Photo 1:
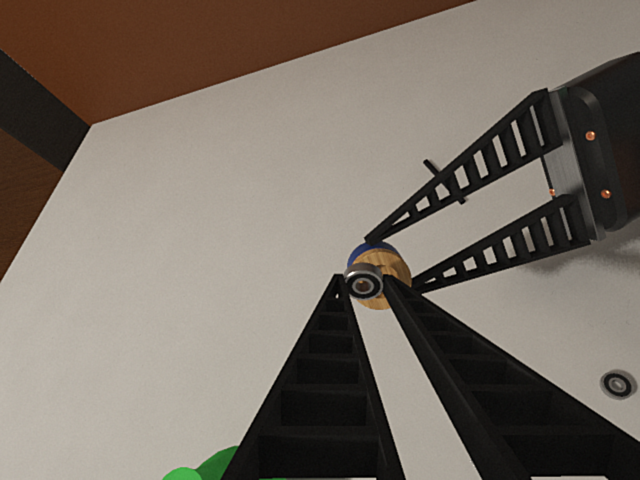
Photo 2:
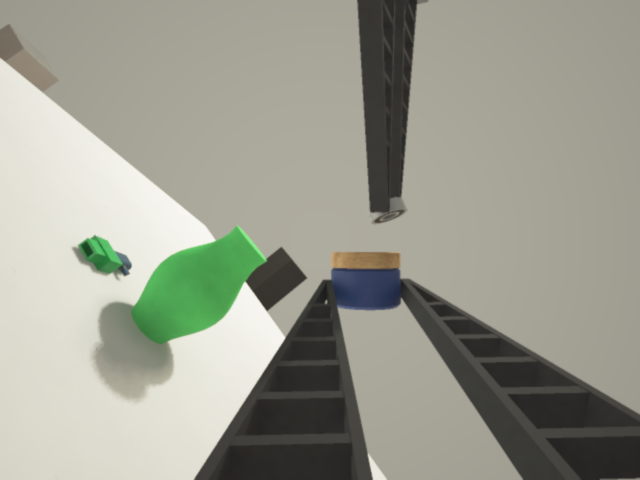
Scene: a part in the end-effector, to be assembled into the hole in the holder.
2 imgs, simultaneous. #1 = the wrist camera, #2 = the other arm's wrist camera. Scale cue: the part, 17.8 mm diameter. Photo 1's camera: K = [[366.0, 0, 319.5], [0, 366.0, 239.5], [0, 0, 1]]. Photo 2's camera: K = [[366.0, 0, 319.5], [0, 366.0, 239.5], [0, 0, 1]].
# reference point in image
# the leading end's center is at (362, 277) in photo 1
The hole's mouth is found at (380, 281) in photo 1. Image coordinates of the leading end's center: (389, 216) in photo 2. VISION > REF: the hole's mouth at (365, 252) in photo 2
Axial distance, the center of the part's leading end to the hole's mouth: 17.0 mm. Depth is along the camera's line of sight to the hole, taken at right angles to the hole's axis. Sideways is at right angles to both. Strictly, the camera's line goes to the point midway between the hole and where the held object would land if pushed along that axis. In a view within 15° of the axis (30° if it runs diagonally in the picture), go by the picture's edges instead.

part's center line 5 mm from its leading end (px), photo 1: (363, 285)
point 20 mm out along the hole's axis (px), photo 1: (387, 298)
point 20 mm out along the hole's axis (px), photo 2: (365, 208)
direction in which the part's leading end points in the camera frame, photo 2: [0.30, 0.92, -0.24]
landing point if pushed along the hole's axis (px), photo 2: (389, 252)
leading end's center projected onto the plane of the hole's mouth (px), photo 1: (359, 265)
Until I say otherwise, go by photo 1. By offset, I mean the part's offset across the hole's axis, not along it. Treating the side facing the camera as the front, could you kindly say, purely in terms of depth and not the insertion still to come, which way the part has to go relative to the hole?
Toward the back
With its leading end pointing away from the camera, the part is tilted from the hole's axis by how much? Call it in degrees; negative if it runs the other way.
-19
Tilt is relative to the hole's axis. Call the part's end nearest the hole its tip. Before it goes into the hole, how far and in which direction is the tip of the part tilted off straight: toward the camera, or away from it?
19° toward the camera
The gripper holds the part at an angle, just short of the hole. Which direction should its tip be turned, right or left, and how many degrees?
Left, 11 degrees
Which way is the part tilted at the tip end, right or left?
Right
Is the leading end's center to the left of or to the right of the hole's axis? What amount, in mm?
left, 7.3 mm
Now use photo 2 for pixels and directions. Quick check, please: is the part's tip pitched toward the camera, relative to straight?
Yes
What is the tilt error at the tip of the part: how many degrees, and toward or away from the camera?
9° toward the camera
